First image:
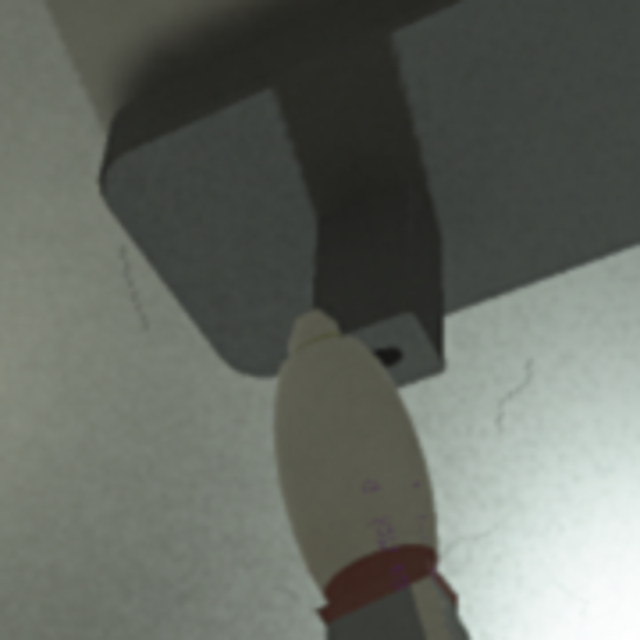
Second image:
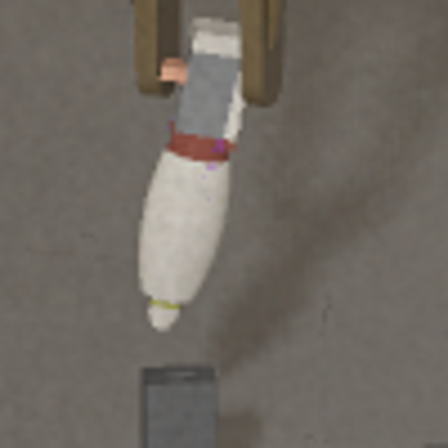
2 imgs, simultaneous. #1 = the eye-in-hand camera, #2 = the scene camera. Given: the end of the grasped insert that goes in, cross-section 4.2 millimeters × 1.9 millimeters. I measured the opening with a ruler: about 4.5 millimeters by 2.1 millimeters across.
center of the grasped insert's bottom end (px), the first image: [307, 317]
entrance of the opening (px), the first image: [377, 360]
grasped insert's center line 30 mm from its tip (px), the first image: [393, 622]
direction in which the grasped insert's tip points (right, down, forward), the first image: [-0.21, -0.81, 0.55]
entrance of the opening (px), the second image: [179, 374]
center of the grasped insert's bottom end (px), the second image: [160, 327]
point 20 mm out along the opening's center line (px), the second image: [178, 230]
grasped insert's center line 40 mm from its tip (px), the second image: [218, 57]
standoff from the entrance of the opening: 3.6 mm
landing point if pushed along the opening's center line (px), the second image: [161, 352]
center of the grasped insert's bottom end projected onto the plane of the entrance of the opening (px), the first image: [309, 288]
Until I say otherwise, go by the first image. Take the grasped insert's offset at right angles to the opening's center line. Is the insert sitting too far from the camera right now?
No
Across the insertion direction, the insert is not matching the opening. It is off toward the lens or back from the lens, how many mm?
Toward the lens, 7.4 mm.
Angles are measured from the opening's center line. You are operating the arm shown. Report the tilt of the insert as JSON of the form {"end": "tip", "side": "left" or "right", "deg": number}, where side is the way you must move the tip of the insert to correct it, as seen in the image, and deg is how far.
{"end": "tip", "side": "right", "deg": 13}
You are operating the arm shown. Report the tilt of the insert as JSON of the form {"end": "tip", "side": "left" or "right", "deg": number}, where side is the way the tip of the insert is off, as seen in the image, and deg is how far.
{"end": "tip", "side": "left", "deg": 13}
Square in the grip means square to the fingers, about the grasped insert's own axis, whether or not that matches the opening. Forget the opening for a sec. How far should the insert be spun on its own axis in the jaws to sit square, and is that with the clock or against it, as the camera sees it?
24 degrees with the clock
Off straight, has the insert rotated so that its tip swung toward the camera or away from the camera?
Toward the camera
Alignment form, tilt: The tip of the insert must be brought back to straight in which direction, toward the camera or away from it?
The tip must be brought back 2° away from the camera.
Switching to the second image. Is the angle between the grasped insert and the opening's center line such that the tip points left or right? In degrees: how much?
left, 11 deg
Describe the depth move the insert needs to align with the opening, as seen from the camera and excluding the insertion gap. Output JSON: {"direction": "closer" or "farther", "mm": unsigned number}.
{"direction": "closer", "mm": 9.1}
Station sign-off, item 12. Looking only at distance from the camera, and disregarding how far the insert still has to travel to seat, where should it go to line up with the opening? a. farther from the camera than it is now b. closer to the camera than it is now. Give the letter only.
b
